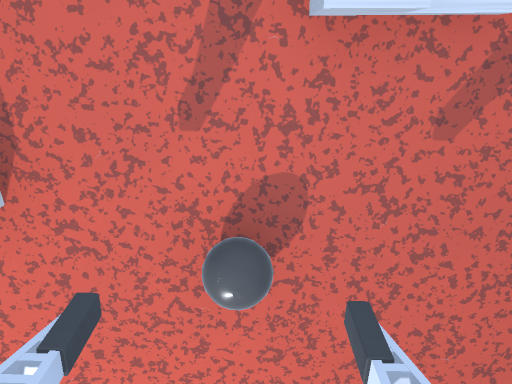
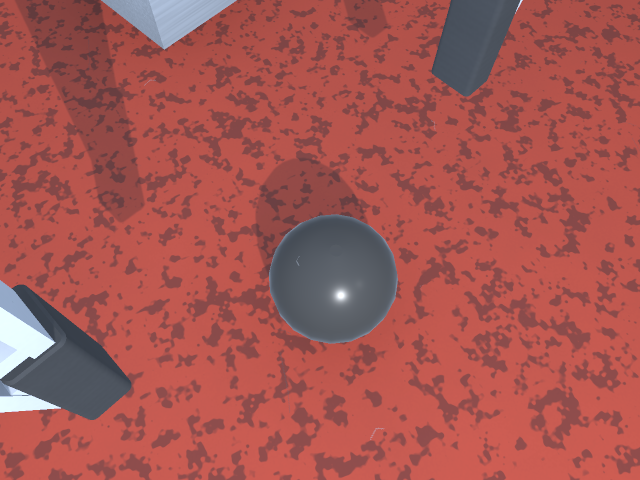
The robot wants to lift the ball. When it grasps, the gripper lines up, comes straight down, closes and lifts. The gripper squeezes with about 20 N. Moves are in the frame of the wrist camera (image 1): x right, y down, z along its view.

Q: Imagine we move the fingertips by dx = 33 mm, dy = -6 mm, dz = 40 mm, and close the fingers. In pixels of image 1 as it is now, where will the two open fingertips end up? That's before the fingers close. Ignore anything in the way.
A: (190, 273) and (388, 279)

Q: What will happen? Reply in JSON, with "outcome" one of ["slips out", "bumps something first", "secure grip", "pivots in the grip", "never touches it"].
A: {"outcome": "secure grip"}

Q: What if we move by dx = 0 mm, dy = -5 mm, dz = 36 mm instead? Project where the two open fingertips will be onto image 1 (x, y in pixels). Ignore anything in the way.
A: (127, 276) and (329, 283)

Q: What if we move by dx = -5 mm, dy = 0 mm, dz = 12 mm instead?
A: (100, 297) and (328, 304)
